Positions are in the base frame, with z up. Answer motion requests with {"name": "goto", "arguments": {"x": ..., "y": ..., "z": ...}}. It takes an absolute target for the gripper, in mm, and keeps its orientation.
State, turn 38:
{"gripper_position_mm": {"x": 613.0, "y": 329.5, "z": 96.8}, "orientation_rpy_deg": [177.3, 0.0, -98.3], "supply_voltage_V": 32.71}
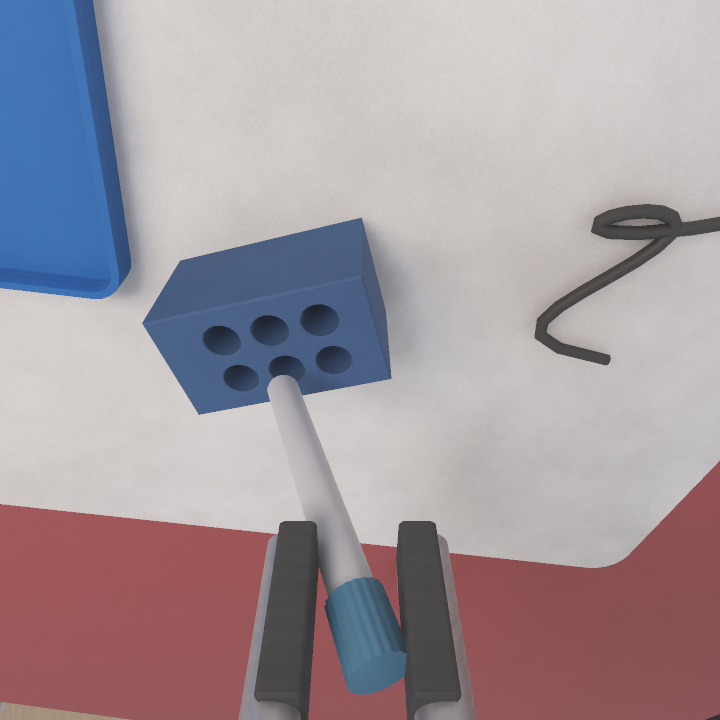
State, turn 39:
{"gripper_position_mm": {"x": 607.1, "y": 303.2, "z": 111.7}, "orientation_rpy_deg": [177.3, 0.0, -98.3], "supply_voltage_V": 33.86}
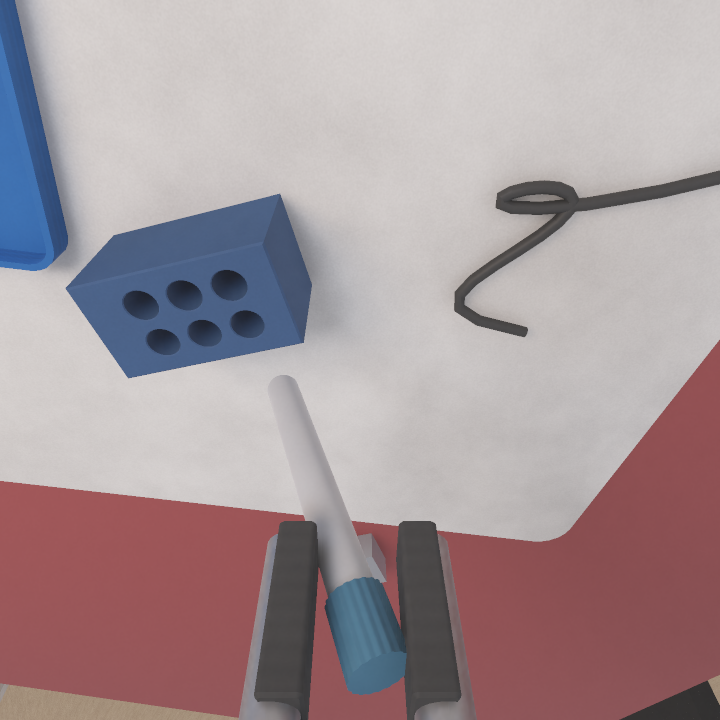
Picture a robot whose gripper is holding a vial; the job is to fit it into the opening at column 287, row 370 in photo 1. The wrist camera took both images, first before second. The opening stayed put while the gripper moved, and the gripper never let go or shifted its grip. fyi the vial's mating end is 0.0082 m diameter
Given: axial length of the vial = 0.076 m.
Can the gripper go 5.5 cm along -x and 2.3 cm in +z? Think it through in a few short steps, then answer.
Now at {"x": 607.1, "y": 303.2, "z": 111.7}
Move by {"x": -55.0, "y": 0.0, "z": 23.0}
x: 607.1 - 55.0 = 552.1
y: 303.2 + 0.0 = 303.2
z: 111.7 + 23.0 = 134.7
Answer: {"name": "goto", "arguments": {"x": 552.1, "y": 303.2, "z": 134.7}}

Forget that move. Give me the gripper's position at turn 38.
{"x": 613.0, "y": 329.5, "z": 96.8}

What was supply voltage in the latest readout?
33.86 V
